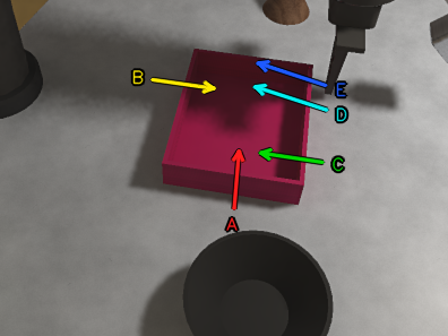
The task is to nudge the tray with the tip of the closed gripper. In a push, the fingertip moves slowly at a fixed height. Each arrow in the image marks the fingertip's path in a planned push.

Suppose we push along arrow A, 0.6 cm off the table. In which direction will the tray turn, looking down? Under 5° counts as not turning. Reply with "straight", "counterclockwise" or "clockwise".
straight
